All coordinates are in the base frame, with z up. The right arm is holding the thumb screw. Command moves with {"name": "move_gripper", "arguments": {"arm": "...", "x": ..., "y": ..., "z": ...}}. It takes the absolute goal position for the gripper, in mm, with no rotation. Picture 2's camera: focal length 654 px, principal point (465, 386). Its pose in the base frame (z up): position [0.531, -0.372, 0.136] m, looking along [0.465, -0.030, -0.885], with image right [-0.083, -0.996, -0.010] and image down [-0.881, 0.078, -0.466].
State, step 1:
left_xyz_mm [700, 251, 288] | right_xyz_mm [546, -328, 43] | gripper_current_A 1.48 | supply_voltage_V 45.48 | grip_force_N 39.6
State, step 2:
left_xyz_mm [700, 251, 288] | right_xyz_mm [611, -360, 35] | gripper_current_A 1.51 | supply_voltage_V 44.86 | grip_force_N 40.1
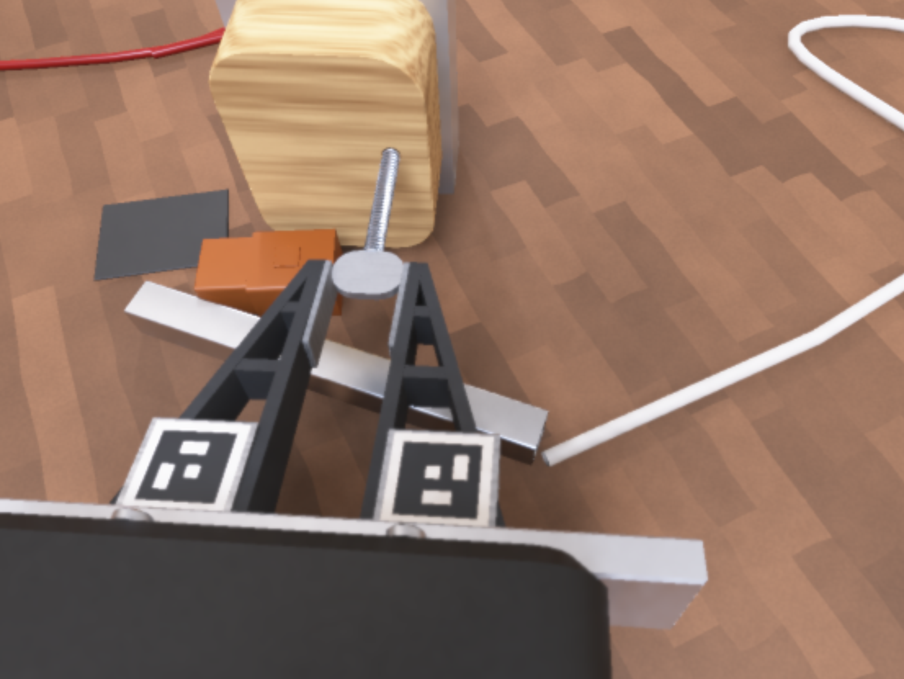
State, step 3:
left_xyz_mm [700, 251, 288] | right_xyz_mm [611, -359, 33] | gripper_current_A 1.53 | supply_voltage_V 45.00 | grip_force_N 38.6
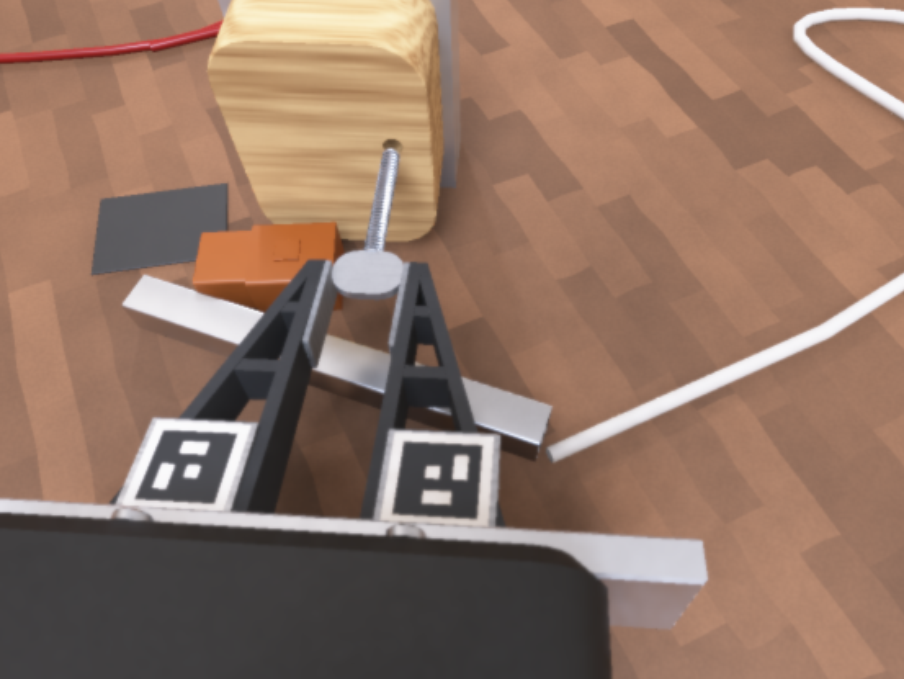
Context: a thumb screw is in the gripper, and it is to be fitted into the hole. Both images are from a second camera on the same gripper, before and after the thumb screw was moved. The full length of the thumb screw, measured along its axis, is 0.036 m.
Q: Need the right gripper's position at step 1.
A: [546, -328, 43]

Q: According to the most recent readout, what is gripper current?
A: 1.53 A

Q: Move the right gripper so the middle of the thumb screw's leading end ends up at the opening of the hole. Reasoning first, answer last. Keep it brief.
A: Now at [611, -359, 33]
Move by [3, 0, 0]
x: 611 + 3 = 614
y: -359 + 0 = -359
z: 33 + 0 = 33
Answer: {"name": "move_gripper", "arguments": {"arm": "right", "x": 614, "y": -359, "z": 33}}
